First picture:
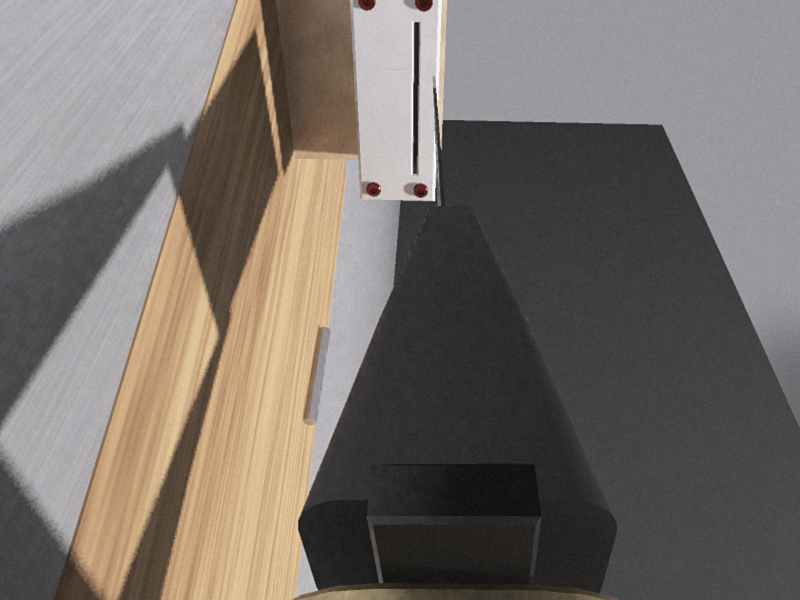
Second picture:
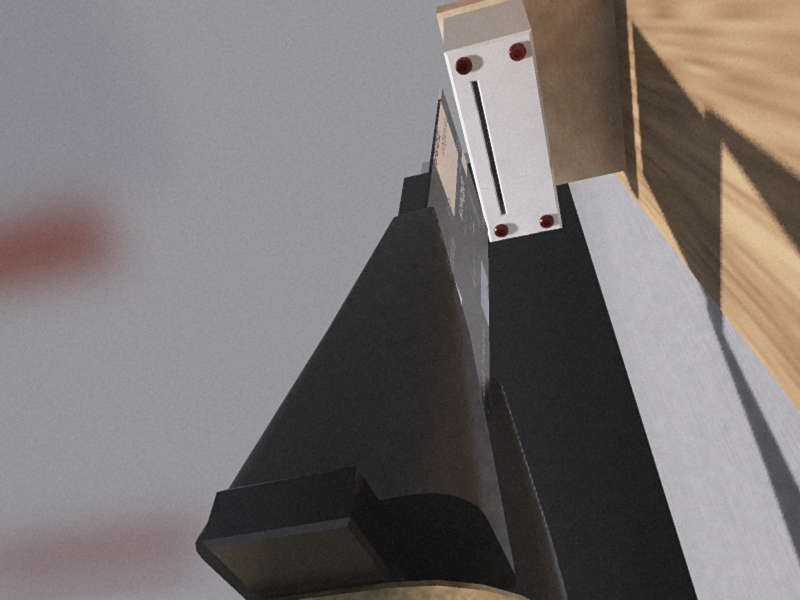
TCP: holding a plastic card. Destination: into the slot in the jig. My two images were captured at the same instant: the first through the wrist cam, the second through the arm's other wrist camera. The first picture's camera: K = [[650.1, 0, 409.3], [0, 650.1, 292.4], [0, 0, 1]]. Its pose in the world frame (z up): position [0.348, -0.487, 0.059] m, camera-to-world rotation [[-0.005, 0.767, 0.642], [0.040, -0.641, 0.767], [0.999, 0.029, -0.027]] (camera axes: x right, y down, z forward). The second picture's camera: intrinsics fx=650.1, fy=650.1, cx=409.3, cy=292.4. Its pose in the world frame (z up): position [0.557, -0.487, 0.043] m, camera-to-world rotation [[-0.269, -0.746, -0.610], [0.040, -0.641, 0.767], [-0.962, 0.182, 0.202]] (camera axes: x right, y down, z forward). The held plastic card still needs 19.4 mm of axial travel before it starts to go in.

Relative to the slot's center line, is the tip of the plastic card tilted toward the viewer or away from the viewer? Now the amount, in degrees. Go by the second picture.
Away, 1°
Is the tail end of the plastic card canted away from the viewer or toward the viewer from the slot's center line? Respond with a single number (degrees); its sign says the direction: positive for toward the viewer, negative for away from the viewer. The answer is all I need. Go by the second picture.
1
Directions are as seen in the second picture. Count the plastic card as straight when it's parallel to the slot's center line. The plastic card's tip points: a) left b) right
b
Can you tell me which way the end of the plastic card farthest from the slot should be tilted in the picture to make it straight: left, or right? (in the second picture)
Right
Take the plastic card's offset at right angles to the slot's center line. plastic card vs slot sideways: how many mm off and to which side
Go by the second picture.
9 mm, left
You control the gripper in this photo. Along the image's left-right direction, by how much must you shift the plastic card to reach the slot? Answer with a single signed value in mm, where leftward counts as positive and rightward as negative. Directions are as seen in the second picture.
-9 mm
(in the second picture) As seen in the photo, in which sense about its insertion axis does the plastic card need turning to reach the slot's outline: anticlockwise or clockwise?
clockwise
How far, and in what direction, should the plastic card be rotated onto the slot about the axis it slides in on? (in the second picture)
4 degrees clockwise
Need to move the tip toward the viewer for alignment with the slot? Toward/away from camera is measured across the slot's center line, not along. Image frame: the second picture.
No
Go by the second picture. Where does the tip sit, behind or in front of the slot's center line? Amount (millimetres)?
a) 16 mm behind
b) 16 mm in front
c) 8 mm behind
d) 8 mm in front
d
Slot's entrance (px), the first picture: (415, 104)
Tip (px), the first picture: (437, 154)
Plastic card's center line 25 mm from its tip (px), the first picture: (439, 196)
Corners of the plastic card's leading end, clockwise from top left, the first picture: (432, 80), (435, 80), (440, 217), (438, 218)
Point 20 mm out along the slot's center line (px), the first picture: (413, 130)
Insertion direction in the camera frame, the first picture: [0.04, -0.64, 0.77]
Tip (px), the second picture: (465, 163)
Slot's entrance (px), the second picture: (490, 153)
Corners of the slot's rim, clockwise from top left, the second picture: (472, 83), (477, 82), (506, 213), (501, 214)
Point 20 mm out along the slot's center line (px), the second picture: (493, 181)
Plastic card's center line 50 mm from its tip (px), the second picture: (461, 249)
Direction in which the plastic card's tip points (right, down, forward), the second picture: [0.09, -0.63, 0.77]
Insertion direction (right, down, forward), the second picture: [0.04, -0.64, 0.77]
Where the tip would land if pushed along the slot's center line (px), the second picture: (464, 136)
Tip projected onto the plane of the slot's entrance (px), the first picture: (437, 128)
